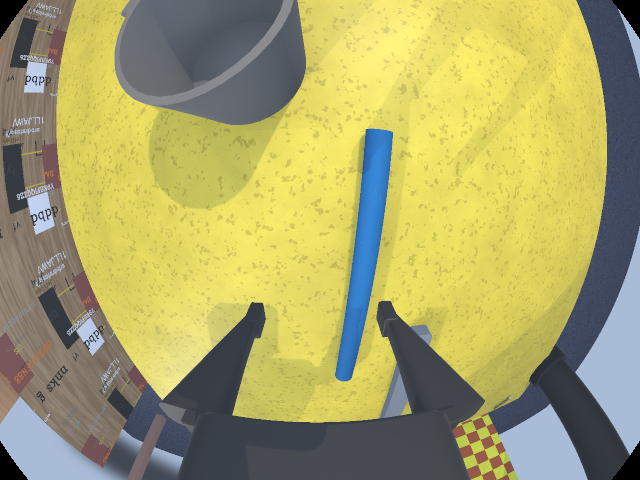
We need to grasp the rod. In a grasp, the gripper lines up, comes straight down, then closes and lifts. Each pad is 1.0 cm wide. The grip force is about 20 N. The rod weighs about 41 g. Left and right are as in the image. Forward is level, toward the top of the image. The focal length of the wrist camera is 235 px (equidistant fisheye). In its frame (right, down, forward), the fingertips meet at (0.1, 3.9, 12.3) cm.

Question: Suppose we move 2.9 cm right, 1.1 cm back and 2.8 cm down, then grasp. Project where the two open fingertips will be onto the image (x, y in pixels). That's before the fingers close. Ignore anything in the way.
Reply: (317, 300) and (406, 296)

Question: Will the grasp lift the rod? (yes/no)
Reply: no
